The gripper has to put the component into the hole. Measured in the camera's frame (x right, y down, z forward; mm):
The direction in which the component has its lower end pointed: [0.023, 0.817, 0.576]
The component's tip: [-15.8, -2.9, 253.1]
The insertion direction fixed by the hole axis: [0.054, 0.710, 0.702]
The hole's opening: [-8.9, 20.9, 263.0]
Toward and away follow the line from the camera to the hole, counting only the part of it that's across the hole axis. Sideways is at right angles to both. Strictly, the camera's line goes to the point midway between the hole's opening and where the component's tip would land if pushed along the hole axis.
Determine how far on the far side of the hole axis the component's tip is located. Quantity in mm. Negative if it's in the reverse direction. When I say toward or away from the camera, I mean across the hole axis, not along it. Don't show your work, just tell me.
10.3

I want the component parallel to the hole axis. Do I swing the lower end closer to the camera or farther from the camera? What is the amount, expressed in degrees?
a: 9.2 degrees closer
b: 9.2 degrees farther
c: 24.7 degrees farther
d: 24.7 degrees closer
b

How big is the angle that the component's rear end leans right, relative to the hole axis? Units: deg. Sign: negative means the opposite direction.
3.0

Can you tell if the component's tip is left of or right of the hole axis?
Left
